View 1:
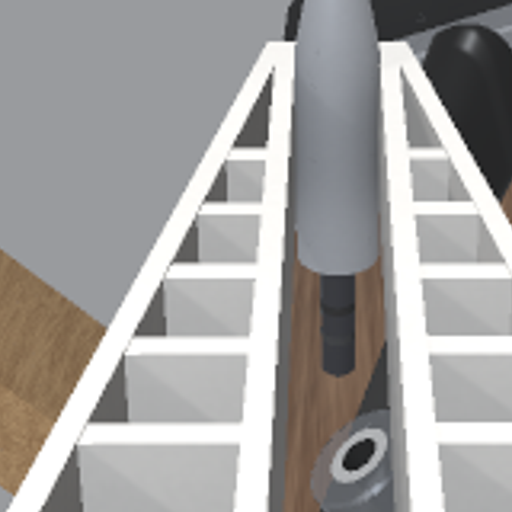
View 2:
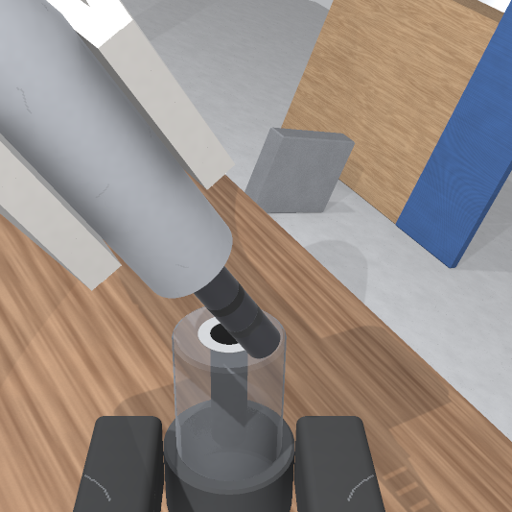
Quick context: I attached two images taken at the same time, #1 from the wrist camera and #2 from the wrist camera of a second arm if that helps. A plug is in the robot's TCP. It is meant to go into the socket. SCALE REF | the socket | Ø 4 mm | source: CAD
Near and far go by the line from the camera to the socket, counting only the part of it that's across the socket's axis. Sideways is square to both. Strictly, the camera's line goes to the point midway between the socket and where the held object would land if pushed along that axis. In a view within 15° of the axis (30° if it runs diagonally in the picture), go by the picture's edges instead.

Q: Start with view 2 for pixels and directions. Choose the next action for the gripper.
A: Swing the plug's rear end 28° to the right and 18° further from the camera, pivoting on its leading end. Move the plug 3.6 mm to the left and 7.5 mm further from the camera. Then slide it straight in.
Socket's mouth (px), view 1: (359, 455)
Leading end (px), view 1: (338, 369)
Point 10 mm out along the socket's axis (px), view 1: (302, 386)
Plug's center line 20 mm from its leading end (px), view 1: (337, 199)
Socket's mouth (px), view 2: (229, 333)
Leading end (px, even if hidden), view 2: (265, 344)
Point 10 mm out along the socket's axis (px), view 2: (229, 250)
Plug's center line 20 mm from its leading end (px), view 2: (148, 210)
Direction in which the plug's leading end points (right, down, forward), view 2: [0.48, 0.61, 0.63]
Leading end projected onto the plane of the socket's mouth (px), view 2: (264, 381)
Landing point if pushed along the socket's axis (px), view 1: (361, 397)
